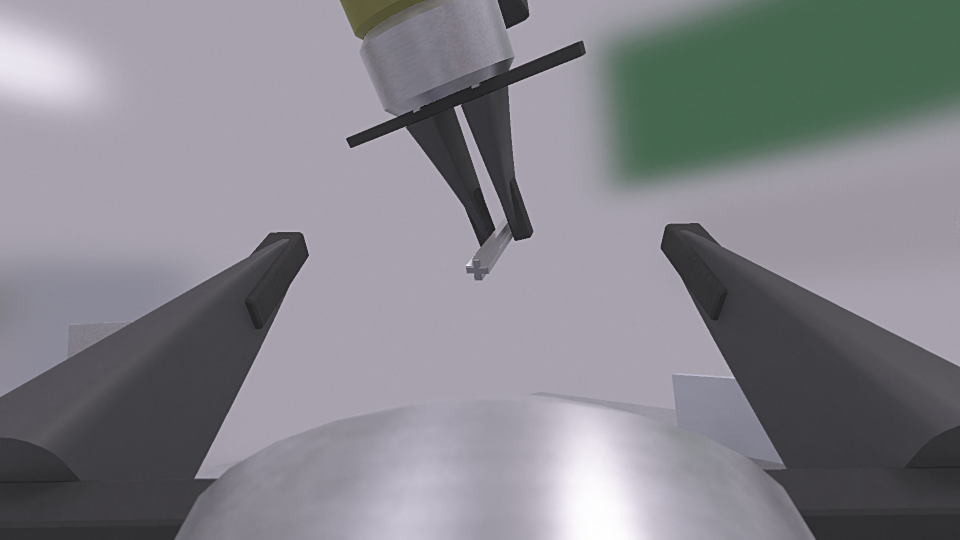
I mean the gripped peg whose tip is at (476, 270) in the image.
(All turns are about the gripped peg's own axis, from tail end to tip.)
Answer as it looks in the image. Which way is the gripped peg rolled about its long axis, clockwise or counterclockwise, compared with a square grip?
Clockwise
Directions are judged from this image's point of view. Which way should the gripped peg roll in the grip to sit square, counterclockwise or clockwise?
Counterclockwise
